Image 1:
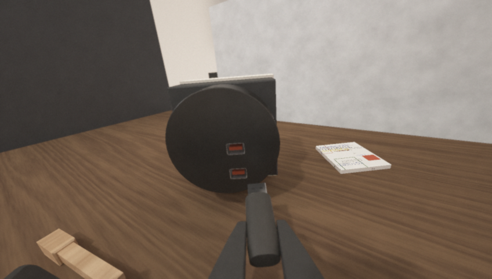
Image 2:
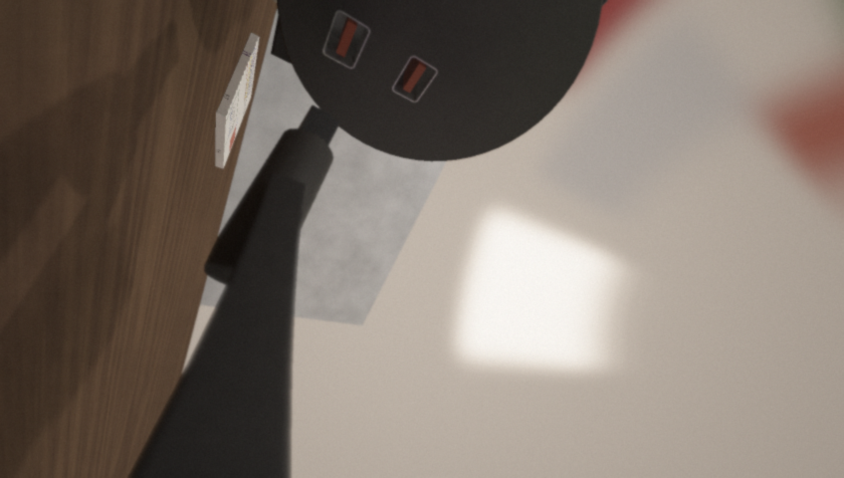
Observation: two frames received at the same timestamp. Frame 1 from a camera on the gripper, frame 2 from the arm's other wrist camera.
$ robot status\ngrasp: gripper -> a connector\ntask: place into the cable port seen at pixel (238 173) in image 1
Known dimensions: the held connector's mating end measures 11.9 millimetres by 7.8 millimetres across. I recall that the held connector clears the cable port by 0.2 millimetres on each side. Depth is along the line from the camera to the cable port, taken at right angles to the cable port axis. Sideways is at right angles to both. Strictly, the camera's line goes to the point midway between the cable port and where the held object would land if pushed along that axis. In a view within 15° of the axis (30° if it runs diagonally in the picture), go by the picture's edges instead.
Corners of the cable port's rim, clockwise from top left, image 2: [338, 10], [369, 29], [352, 68], [323, 53]
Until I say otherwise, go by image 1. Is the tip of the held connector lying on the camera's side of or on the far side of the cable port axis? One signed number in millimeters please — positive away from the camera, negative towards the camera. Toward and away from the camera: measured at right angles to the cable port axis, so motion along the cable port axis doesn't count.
-2
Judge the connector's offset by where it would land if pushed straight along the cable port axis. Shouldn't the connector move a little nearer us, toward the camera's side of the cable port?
No
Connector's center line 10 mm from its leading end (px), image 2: [306, 153]
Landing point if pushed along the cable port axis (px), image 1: [256, 172]
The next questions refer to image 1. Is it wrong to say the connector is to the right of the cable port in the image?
No
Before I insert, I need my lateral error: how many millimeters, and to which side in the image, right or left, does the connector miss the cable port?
14 mm, right
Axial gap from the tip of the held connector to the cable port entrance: 19 mm
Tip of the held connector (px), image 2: [320, 127]
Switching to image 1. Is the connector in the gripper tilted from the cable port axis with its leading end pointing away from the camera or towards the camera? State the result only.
Towards
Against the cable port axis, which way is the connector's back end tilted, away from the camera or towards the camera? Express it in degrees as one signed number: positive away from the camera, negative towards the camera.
10
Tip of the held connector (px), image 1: [256, 187]
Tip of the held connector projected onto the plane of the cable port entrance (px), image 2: [330, 82]
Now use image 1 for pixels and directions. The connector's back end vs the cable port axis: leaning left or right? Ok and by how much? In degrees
4° right
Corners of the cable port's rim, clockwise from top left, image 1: [229, 169], [245, 168], [246, 177], [230, 178]
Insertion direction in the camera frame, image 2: [-0.01, -0.88, 0.48]
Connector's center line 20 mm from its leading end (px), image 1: [259, 213]
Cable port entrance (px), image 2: [345, 41]
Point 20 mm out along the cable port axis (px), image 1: [236, 190]
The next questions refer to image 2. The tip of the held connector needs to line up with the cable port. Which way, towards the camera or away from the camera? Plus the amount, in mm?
14 mm towards
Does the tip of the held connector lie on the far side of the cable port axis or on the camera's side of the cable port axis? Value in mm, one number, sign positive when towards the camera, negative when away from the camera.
-14
